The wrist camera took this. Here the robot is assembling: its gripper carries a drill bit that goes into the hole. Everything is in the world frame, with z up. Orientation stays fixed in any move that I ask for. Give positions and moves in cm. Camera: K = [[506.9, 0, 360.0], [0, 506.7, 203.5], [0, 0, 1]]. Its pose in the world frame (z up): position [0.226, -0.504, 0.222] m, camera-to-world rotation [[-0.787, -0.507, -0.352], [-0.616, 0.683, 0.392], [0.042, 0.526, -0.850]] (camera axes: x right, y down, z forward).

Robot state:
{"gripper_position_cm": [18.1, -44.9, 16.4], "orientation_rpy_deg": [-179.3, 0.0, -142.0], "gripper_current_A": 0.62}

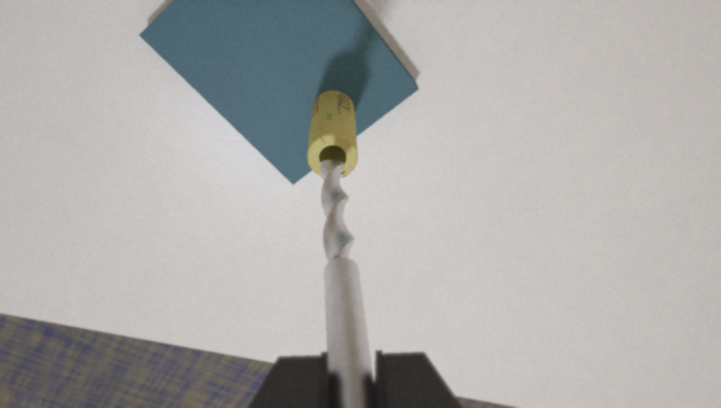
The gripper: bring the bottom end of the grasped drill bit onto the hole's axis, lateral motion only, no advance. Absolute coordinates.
[18.1, -45.0, 16.4]

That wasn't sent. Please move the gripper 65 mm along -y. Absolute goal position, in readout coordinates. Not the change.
[18.1, -51.4, 16.4]
